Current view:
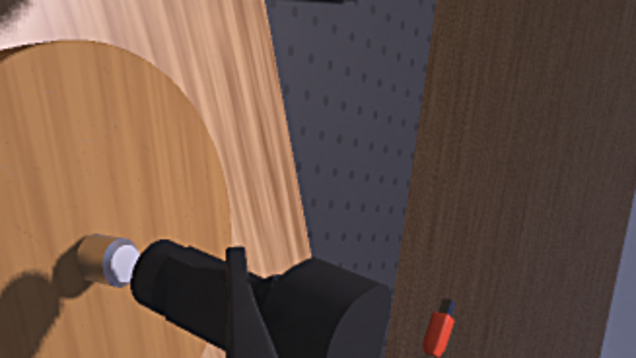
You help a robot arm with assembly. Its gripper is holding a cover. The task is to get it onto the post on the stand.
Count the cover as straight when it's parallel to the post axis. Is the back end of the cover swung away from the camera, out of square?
Yes
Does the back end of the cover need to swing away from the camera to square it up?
No
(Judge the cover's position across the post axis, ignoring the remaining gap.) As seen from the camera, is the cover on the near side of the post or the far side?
near
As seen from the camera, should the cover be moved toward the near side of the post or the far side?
far
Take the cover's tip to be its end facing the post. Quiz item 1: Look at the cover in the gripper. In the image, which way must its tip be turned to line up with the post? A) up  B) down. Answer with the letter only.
B
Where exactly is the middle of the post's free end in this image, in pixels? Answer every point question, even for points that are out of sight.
[125, 263]
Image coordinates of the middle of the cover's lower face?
[155, 272]
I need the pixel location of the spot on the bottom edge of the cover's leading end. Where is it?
[144, 305]
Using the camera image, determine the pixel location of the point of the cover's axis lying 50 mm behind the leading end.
[289, 337]
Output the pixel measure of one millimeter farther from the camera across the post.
2.3
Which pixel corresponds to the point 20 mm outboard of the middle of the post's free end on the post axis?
[169, 272]
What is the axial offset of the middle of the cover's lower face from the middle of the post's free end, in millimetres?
18.0 mm
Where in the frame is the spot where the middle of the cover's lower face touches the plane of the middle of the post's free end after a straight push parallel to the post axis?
[116, 264]
